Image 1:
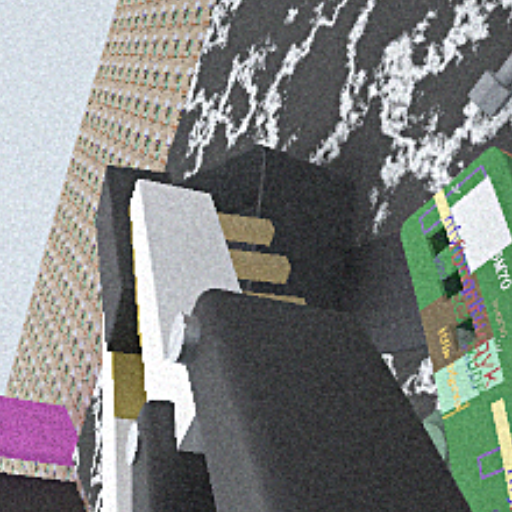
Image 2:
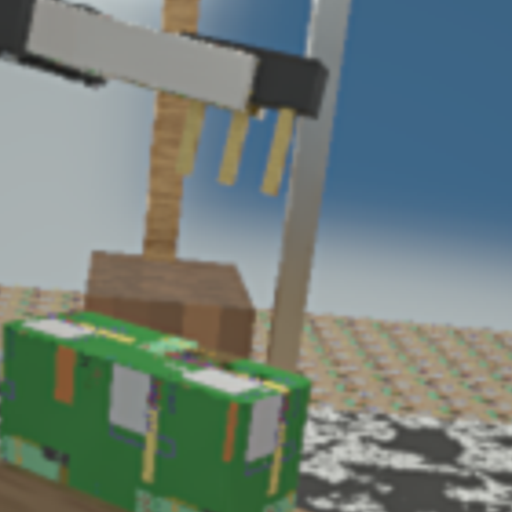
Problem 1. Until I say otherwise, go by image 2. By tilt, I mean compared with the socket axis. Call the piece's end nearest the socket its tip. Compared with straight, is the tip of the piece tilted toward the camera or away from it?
The tip is tilted 9° toward the camera.
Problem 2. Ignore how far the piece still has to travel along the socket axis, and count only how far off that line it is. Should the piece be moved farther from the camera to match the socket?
No
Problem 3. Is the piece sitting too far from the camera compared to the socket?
Yes
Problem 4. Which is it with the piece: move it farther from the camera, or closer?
Move it closer to the camera, 5.2 mm.
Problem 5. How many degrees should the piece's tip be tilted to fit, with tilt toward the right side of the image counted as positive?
7°
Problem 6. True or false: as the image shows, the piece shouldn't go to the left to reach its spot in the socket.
True
